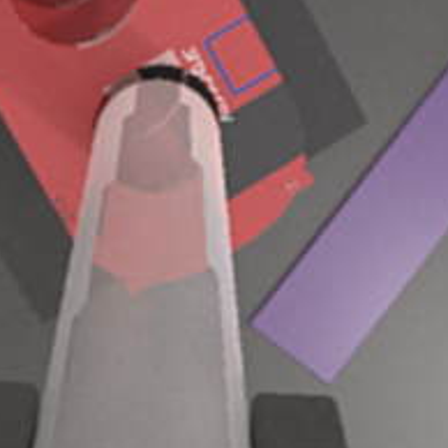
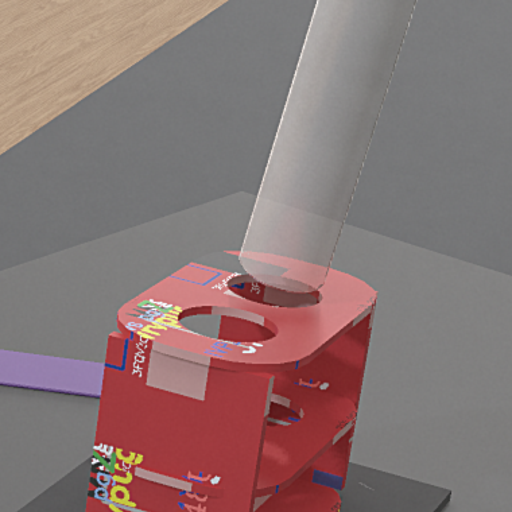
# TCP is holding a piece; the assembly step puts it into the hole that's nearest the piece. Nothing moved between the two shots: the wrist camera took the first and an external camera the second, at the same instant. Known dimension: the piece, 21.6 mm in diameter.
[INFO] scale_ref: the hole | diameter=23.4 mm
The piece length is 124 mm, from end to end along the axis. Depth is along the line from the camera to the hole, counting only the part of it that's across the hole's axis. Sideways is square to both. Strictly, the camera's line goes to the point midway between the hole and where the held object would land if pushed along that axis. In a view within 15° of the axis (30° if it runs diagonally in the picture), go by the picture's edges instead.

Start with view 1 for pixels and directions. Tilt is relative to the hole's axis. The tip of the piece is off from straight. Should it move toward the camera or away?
toward

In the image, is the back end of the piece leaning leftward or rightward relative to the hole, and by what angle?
Leftward, 10°

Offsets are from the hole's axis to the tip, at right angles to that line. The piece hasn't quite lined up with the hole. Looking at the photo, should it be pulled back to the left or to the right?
It should be pulled back to the right.

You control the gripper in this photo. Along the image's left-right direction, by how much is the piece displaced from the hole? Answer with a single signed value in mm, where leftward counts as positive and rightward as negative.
+1.0 mm

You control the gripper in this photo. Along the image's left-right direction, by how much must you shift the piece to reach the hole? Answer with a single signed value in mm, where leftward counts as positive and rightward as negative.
-1.0 mm
